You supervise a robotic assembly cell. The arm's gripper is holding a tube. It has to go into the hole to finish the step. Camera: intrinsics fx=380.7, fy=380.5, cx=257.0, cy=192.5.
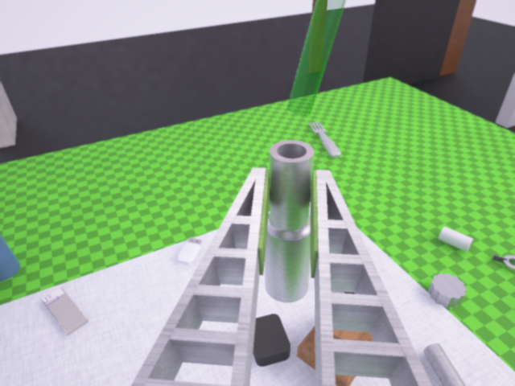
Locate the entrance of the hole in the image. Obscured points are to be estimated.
(291, 150)

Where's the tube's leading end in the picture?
(298, 111)

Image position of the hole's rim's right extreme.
(306, 151)

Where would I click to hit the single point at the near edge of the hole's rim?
(291, 158)

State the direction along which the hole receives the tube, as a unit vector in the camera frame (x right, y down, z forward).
[0.02, 0.80, 0.59]

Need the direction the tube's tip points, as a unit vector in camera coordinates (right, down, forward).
[-0.22, 0.84, 0.49]

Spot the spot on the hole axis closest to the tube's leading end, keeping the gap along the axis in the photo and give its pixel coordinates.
(292, 118)

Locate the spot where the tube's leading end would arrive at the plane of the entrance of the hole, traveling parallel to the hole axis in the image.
(297, 143)

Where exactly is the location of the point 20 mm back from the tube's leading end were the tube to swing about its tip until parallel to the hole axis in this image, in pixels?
(301, 52)

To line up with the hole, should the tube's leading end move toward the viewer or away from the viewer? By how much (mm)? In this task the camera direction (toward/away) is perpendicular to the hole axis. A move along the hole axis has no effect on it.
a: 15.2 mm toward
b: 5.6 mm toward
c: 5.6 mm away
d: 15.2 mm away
b

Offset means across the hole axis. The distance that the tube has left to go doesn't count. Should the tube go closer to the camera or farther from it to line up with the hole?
Closer

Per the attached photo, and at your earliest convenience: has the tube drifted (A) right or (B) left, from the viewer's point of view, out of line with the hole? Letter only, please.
A

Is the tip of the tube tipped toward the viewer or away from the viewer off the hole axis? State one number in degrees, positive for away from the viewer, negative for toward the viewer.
-8

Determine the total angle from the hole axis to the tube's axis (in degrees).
15
